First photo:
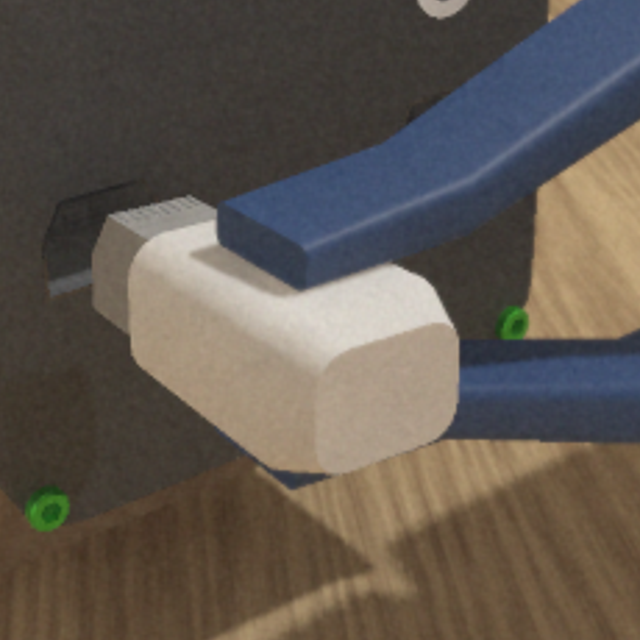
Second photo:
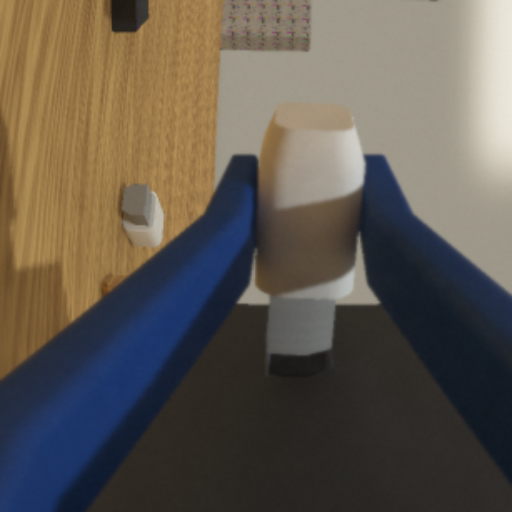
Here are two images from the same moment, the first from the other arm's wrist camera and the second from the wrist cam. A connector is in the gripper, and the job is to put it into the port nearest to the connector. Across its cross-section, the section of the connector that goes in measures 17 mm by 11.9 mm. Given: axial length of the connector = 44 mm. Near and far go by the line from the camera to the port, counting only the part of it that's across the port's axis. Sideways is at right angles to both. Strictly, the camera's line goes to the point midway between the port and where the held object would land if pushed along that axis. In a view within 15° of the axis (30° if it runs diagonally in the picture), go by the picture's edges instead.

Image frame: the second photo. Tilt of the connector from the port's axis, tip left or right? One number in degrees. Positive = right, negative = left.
-2

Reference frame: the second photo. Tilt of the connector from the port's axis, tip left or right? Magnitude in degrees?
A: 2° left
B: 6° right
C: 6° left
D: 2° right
A

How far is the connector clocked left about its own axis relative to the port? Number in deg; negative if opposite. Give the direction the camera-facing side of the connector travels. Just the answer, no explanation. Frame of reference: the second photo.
+2

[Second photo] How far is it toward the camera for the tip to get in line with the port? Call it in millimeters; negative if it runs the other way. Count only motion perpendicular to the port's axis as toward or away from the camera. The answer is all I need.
-2.7

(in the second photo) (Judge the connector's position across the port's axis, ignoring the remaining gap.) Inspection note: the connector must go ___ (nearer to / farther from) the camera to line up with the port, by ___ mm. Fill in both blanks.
Farther from, 2.7 mm

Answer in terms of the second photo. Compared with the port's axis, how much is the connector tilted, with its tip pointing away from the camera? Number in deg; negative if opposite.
-2
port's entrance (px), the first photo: (104, 236)
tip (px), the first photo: (149, 249)
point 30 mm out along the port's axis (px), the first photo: (247, 330)
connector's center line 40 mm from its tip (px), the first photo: (361, 380)
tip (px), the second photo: (299, 330)
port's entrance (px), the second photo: (298, 348)
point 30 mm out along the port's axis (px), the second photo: (302, 219)
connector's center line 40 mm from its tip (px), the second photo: (312, 137)
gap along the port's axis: 6.5 mm
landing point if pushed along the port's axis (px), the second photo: (299, 356)
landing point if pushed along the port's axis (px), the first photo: (122, 231)
